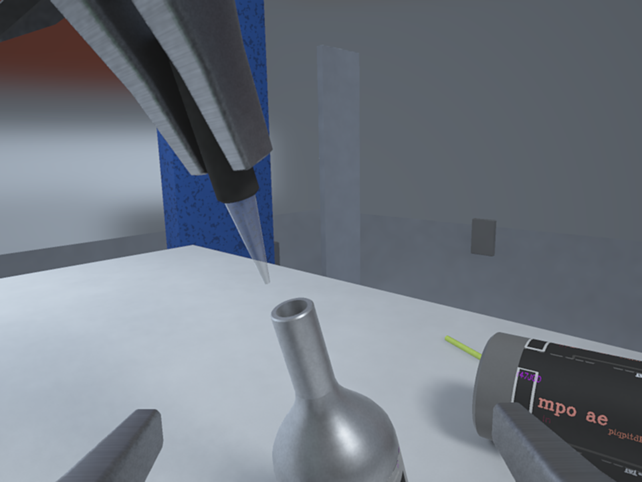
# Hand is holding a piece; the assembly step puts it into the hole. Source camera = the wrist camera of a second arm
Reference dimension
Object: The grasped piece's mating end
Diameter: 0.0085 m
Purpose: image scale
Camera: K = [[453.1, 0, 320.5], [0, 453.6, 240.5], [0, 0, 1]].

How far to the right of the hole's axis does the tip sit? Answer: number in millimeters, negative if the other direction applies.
-4.4
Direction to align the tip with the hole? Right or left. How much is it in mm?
4.4 mm right
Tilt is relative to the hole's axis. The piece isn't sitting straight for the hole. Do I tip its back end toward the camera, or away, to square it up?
Away
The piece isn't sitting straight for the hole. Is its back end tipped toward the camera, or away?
Toward
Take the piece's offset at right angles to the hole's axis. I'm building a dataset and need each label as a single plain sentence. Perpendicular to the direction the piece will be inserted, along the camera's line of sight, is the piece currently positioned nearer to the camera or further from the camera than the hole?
It is positioned further from the camera.
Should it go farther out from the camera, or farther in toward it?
Farther in toward the camera, 2.4 mm.
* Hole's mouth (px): x=291, y=308
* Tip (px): x=267, y=282
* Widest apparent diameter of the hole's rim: 33 px
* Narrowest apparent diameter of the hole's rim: 15 px
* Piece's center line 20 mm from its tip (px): x=246, y=219
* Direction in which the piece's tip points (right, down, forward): [0.24, 0.90, 0.37]
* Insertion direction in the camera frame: [0.24, 0.91, 0.33]
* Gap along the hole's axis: 9.0 mm
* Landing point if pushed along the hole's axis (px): x=276, y=309
